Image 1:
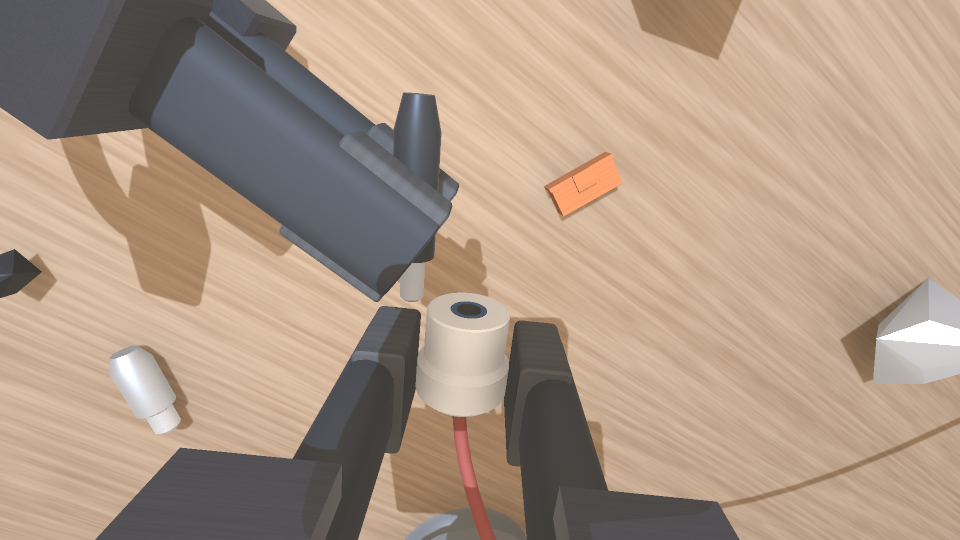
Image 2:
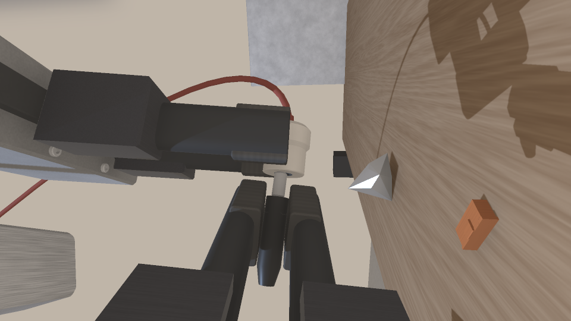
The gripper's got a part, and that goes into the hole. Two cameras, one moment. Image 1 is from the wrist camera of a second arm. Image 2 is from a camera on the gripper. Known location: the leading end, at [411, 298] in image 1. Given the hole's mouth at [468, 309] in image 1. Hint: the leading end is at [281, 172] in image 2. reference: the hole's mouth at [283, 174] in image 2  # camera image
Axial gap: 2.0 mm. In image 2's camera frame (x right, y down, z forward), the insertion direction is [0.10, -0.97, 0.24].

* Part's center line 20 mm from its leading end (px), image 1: [414, 216]
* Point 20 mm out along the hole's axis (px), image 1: [477, 230]
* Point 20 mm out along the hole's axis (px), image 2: [278, 216]
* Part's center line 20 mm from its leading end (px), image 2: [274, 219]
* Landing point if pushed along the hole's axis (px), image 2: [281, 167]
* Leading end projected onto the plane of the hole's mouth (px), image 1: [411, 305]

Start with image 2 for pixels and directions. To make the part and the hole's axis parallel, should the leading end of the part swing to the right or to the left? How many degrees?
1° left

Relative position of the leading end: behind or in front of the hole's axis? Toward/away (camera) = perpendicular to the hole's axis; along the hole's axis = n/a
In front

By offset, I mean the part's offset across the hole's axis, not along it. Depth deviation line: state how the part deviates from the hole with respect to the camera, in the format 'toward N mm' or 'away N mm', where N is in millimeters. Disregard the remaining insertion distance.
toward 13.7 mm

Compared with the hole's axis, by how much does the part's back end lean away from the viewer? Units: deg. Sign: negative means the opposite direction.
-1

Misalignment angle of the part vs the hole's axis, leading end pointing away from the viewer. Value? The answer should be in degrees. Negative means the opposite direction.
1
